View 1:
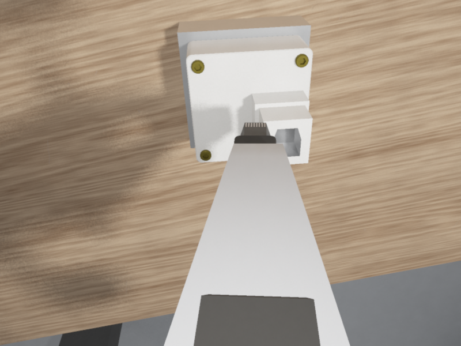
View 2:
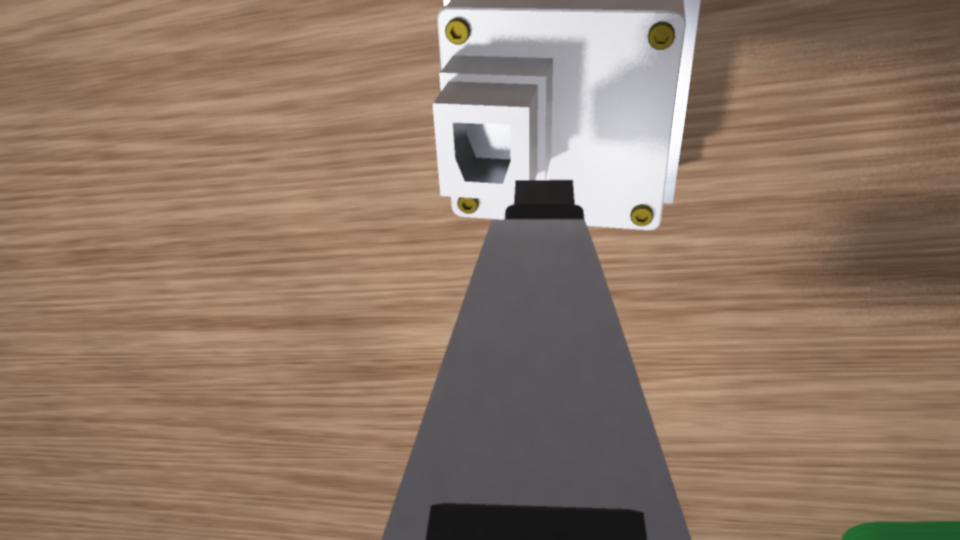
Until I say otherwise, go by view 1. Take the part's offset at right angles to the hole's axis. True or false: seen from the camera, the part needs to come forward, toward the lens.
False

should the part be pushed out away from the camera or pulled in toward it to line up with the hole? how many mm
pushed out away from the camera, 13 mm

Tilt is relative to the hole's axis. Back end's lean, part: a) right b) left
b

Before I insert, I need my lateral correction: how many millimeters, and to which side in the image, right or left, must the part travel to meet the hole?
13 mm, right

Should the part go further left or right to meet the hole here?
right

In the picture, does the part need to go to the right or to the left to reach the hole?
It needs to go to the right.
